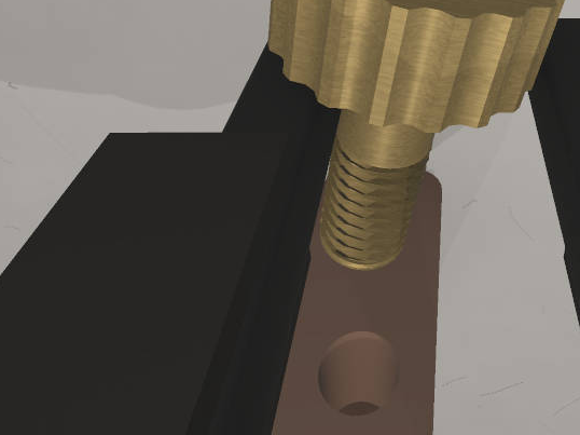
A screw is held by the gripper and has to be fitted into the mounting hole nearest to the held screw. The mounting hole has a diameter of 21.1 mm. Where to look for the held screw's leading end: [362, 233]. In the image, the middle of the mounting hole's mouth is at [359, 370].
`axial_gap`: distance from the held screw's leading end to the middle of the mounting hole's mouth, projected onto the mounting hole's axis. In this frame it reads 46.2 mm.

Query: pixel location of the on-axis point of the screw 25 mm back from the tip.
[380, 153]
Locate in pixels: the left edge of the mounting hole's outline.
[318, 373]
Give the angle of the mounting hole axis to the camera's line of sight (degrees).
28
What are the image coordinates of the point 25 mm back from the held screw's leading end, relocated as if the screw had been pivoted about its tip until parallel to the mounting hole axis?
[362, 151]
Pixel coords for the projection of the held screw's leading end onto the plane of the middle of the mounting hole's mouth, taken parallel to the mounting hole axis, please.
[361, 350]
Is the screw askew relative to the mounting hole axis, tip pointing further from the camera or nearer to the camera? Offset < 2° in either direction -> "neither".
neither
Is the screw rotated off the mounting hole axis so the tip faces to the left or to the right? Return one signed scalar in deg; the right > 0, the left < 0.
-8
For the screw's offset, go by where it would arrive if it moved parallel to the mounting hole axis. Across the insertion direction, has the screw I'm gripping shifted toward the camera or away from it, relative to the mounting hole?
It has shifted away from the camera.
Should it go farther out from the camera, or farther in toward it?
Farther in toward the camera, 5 mm.
